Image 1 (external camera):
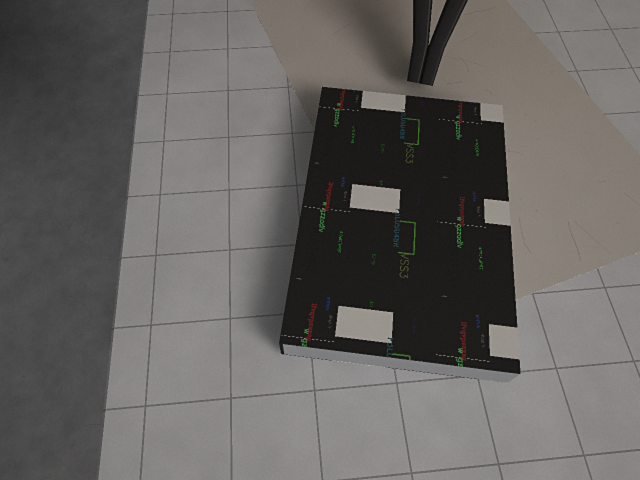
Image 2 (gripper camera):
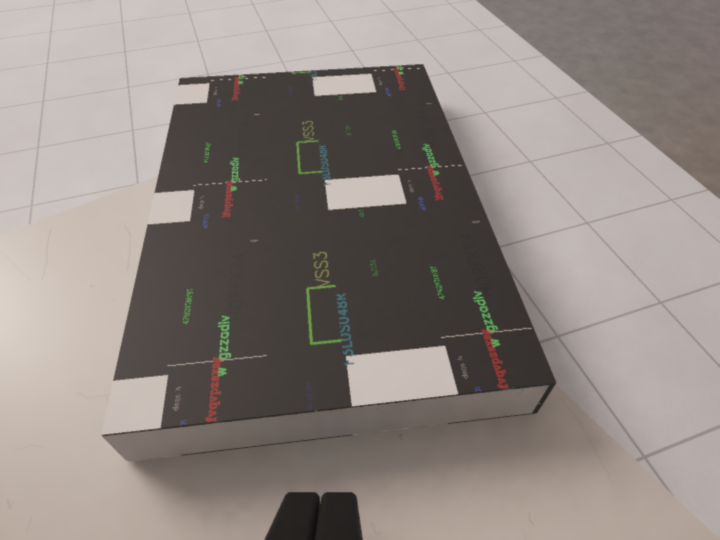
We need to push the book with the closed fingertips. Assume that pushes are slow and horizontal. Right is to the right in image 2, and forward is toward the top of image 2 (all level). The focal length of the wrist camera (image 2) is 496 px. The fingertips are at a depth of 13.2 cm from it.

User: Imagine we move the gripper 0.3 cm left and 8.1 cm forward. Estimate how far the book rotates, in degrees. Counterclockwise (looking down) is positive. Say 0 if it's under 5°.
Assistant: 0

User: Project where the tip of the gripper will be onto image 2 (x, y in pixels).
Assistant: (324, 290)

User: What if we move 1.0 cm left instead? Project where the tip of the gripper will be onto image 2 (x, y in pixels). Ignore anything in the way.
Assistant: (282, 530)

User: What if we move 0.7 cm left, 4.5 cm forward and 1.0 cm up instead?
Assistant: (304, 362)

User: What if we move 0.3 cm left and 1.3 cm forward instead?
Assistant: (311, 479)
